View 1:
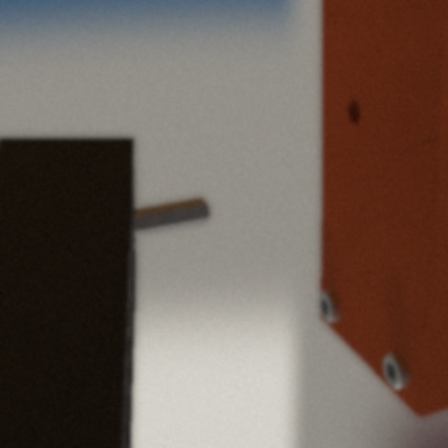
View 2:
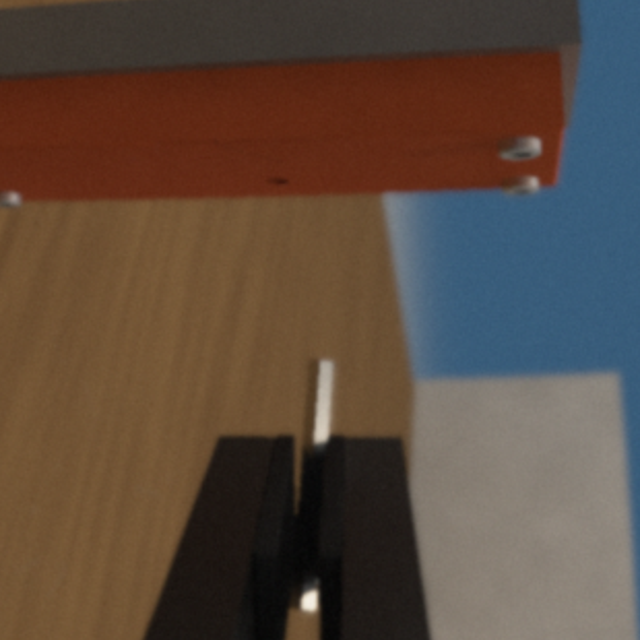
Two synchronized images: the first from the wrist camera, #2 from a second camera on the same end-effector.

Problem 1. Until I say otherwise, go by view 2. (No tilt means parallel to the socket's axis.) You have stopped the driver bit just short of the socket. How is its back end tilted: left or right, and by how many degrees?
Left, 4°

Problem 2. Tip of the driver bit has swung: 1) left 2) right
2

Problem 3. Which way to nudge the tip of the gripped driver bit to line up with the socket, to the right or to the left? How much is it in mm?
left, 6.4 mm

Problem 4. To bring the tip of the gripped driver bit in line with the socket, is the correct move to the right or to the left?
left

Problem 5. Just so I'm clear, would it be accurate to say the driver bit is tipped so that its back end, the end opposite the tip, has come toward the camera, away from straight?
Yes

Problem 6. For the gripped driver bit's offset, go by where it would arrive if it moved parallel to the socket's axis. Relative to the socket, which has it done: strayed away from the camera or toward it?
toward

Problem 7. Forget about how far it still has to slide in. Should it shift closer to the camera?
No

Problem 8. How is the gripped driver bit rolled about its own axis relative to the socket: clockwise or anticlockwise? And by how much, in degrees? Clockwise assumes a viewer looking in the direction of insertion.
Can't tell exactly from this view: somewhere between 30 degrees clockwise and 2 degrees clockwise. I'd look again from closer, or from another side.

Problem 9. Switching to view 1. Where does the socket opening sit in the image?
(353,111)

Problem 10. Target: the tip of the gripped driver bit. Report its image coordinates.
(205,210)

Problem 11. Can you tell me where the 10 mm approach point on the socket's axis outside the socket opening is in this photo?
(291,121)

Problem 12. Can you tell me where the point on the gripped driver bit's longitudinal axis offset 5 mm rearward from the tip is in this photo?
(171,216)

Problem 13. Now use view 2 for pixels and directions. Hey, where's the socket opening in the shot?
(275,181)

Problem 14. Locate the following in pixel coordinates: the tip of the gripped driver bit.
(321,360)

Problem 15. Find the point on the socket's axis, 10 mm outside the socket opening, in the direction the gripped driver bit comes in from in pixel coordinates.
(274,250)

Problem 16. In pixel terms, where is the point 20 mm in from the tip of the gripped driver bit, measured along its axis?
(309,512)

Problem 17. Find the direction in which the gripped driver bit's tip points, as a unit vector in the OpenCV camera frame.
[0.07, -0.91, 0.41]

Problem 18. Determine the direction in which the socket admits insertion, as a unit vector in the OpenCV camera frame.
[0.00, -0.95, 0.31]

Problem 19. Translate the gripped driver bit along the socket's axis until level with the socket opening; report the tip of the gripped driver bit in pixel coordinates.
(322,168)

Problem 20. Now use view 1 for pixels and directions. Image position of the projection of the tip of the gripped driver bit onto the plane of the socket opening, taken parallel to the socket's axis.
(375,178)

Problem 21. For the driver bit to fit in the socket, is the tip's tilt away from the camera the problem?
Yes

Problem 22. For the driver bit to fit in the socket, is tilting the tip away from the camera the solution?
No

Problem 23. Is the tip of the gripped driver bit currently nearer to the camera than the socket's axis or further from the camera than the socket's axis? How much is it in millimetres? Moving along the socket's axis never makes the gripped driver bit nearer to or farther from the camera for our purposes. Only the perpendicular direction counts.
nearer, 3.1 mm
